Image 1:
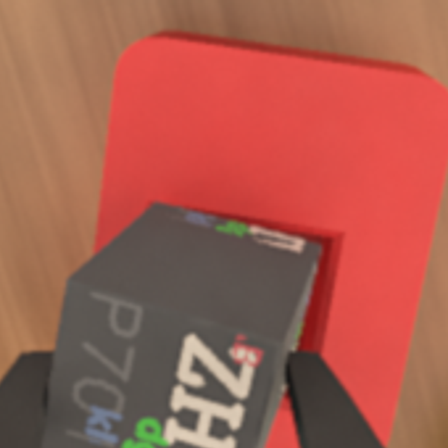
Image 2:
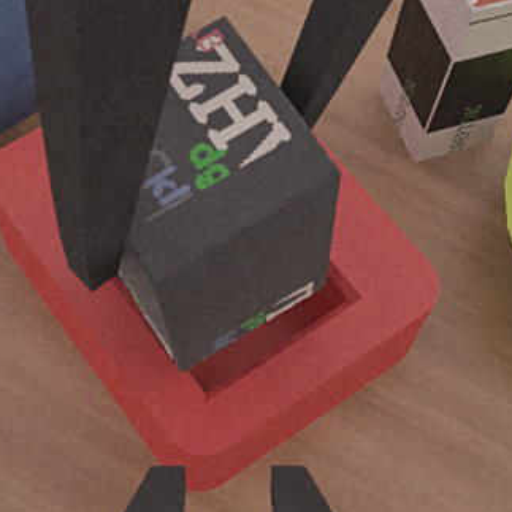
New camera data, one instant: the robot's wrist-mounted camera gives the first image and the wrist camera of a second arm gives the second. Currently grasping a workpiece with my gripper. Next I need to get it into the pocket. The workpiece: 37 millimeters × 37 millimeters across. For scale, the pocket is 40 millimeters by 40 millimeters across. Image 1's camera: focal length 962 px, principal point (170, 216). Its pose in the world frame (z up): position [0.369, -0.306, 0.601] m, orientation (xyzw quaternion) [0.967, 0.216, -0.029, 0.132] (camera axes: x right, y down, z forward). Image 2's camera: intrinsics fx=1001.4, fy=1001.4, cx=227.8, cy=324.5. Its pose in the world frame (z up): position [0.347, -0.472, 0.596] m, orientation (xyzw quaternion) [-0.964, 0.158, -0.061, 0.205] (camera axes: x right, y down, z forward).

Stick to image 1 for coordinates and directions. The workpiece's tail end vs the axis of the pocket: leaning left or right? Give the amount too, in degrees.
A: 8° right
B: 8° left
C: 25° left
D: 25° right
B
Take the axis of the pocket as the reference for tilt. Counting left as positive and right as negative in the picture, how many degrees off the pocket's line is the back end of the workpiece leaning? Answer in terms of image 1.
8°
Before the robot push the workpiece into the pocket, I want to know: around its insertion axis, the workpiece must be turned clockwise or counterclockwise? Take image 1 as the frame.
Counterclockwise
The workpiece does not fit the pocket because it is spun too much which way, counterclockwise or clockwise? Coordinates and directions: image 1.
clockwise
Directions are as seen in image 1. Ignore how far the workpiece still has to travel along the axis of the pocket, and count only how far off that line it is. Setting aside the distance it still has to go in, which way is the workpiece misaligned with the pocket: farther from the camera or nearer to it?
Nearer
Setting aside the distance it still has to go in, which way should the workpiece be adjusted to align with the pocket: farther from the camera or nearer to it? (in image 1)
Farther
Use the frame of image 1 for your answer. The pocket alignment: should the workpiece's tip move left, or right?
right
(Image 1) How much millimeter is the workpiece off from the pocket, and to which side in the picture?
3 mm to the left
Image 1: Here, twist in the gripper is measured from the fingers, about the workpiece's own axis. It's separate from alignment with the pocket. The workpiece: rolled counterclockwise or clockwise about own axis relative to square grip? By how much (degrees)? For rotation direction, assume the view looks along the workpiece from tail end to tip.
12° clockwise
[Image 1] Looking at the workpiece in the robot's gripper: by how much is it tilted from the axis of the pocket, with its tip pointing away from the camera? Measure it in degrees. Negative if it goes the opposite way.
-2
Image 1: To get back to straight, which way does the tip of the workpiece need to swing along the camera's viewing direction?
Away from the camera
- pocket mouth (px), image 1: (229, 309)
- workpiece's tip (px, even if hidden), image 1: (220, 299)
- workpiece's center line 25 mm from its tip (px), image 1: (193, 341)
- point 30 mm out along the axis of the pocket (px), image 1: (221, 361)
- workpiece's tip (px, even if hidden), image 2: (210, 263)
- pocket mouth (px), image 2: (226, 275)
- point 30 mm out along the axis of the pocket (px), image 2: (234, 206)
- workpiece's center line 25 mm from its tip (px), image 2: (202, 217)
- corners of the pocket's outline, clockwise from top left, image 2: (103, 255), (245, 171), (350, 295), (205, 391)
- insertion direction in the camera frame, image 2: [-0.05, 0.41, 0.91]
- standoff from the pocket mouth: 3 mm
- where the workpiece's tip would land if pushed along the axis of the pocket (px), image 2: (209, 270)
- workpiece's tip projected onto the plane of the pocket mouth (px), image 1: (221, 294)
